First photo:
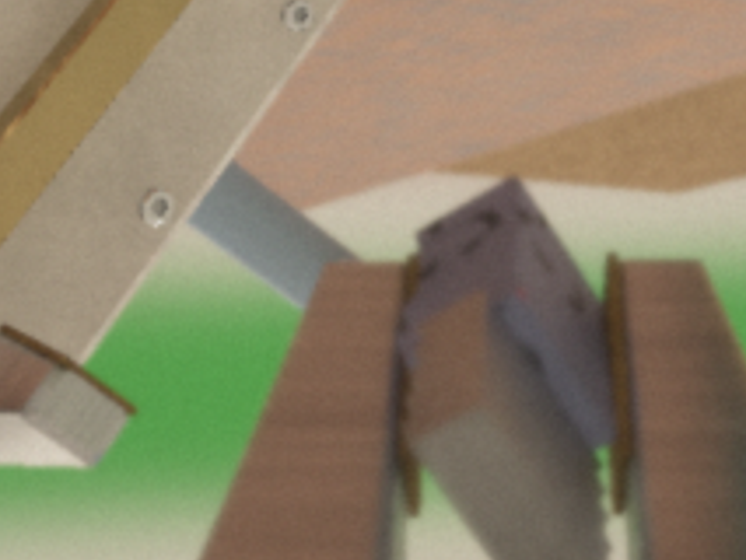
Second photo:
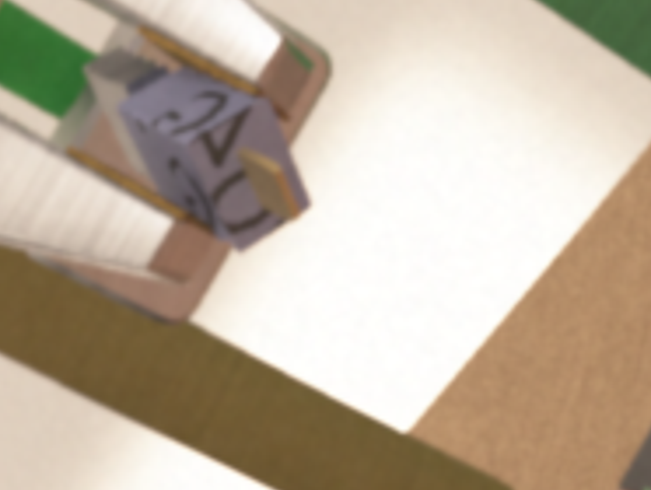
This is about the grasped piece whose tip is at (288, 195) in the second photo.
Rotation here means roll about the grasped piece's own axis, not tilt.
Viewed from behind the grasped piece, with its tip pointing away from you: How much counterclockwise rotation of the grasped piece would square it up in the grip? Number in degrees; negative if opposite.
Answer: -31
